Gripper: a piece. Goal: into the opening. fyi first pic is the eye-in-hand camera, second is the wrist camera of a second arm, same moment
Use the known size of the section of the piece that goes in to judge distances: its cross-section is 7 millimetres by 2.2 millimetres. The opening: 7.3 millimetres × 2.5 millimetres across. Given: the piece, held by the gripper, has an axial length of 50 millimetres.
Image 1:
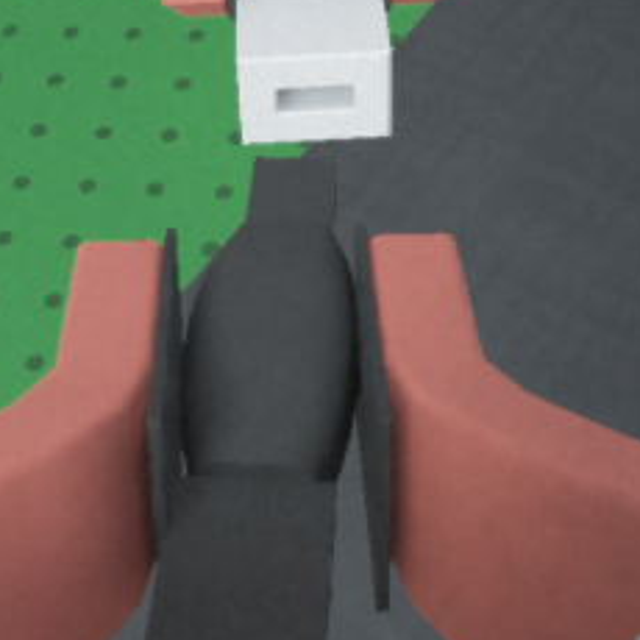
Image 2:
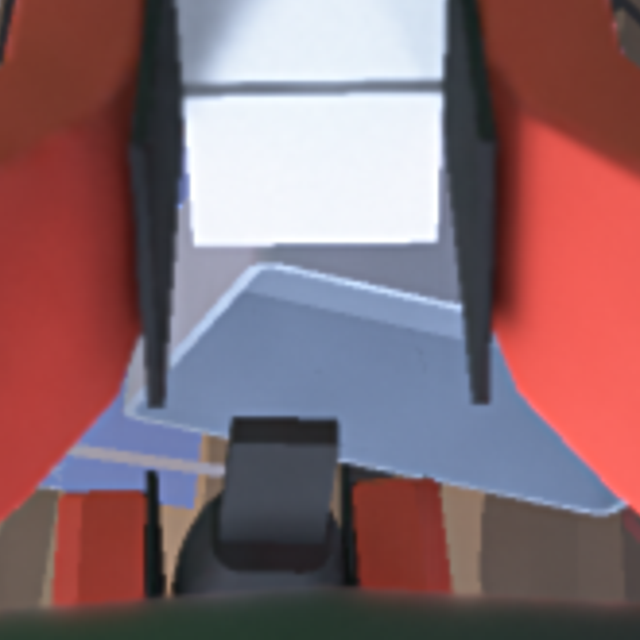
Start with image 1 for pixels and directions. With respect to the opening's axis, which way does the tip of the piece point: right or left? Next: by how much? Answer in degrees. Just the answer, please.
right, 6°
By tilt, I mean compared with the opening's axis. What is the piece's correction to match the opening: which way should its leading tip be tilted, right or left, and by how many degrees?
Left, 6 degrees
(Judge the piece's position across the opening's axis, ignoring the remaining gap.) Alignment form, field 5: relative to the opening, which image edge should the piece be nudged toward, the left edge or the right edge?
Right edge
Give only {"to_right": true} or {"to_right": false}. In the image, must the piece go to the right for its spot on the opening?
{"to_right": true}
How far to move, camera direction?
4.5 mm away from the camera.
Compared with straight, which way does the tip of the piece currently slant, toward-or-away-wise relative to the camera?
Toward the camera
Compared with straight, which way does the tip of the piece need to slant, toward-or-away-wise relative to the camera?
Away from the camera
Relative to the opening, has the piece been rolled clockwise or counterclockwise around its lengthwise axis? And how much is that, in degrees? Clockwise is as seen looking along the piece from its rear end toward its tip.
clockwise, 2°
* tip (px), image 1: [296, 167]
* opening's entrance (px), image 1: [315, 100]
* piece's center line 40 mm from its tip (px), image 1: [250, 537]
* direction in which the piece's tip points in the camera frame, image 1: [0.10, -0.64, 0.76]
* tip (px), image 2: [285, 430]
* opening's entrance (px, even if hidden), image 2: [314, 188]
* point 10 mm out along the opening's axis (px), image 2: [316, 296]
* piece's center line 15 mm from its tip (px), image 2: [266, 554]
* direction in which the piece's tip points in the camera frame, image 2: [0.08, -0.73, -0.67]
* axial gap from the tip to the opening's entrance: 17.9 mm
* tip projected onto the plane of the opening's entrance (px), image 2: [279, 244]
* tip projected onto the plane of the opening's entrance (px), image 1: [291, 60]
